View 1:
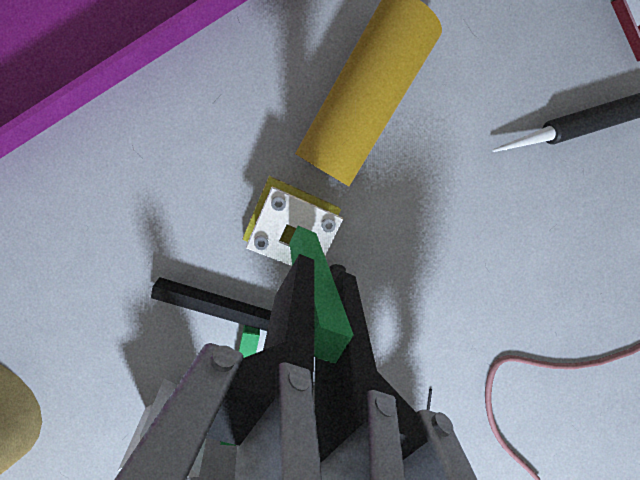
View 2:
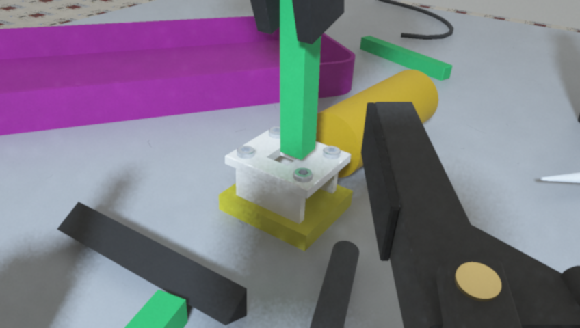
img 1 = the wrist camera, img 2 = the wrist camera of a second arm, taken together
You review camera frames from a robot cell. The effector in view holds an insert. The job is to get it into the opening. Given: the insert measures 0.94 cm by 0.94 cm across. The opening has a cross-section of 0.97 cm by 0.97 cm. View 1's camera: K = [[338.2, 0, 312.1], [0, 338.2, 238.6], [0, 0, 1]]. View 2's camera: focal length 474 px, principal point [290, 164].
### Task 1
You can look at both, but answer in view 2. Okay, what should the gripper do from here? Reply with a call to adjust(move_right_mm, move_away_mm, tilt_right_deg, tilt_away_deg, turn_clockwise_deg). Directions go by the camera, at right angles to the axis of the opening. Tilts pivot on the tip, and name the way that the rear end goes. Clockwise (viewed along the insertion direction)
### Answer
adjust(-4.9, 0.4, 2, 3, 0)

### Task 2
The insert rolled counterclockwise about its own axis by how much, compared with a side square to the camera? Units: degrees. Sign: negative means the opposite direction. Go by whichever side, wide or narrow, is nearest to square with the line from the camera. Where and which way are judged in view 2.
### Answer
-32.7
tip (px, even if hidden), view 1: [302, 237]
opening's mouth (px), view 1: [291, 237]
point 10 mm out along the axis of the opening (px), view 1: [293, 243]
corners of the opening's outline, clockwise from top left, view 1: [286, 223], [305, 231], [296, 249], [278, 242]
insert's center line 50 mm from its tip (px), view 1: [314, 288]
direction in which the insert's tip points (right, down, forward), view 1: [-0.11, -0.34, 0.94]
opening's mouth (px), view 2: [284, 156]
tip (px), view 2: [297, 151]
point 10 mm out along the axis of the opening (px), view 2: [285, 132]
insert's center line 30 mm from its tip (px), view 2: [299, 76]
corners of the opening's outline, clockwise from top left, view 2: [266, 157], [281, 147], [302, 155], [287, 165]
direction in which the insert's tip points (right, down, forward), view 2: [-0.01, 0.82, 0.57]
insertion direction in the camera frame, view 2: [-0.05, 0.85, 0.52]
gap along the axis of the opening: 2.6 mm
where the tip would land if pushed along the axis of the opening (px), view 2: [297, 157]
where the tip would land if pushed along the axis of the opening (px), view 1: [302, 236]
